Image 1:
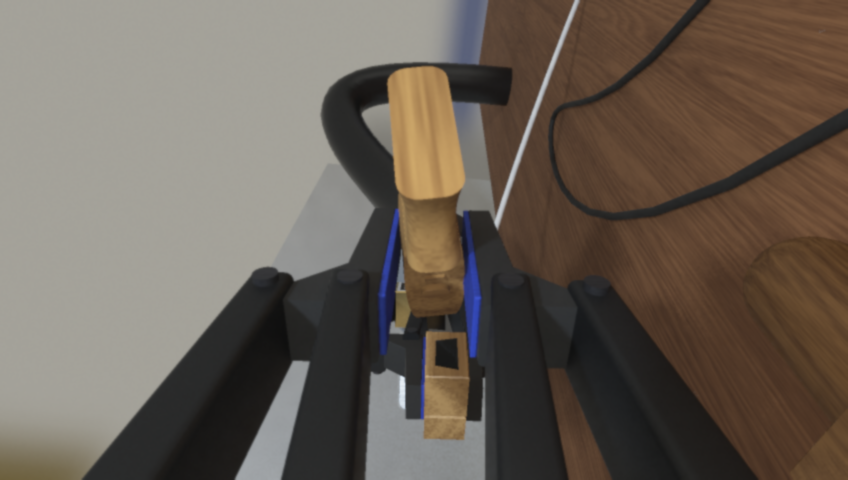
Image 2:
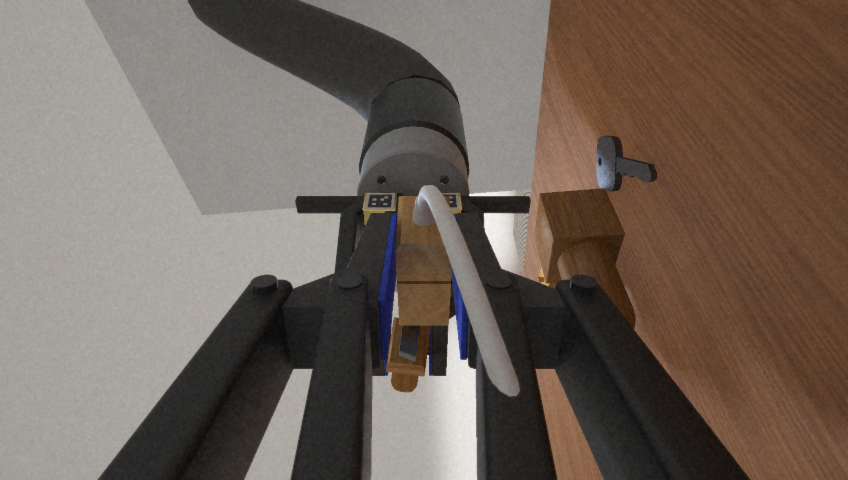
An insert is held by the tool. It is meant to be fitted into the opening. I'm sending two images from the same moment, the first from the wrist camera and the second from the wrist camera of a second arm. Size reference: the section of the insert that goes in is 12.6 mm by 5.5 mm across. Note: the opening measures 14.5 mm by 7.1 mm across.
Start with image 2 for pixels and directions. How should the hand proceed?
Tilt the insert's tail end 29.1 degrees closer to the camera, pivoting on its tip. Roll it 6.5 degrees clockwise, as seen from its tail end. Shift the insert 4 mm right and 4 mm farther from the camera. Then guide it straight in.
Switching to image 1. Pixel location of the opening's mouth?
x=446, y=352
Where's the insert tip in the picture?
x=434, y=313
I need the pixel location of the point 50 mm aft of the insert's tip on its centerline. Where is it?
x=429, y=231
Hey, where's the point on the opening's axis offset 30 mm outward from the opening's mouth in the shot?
x=450, y=277
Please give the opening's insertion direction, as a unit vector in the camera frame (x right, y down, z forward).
[-0.01, 0.87, 0.50]
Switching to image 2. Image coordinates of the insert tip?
x=410, y=335
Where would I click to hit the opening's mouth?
x=423, y=297
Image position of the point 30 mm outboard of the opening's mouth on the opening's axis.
x=423, y=355
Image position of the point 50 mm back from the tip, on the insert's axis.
x=408, y=351
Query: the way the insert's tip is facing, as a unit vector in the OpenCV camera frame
[0.04, -0.32, -0.95]
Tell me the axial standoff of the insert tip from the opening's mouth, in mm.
13 mm
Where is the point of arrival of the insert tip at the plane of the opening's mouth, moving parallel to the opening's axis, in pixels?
x=409, y=308
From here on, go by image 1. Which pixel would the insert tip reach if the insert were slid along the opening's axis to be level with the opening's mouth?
x=433, y=343
